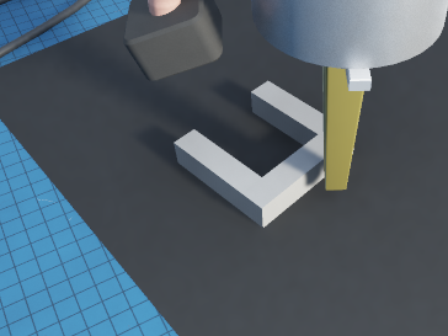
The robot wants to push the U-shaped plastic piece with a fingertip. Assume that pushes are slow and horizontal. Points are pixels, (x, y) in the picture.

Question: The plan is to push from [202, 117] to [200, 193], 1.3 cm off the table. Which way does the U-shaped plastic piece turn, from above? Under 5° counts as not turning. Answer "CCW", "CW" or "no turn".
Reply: CCW
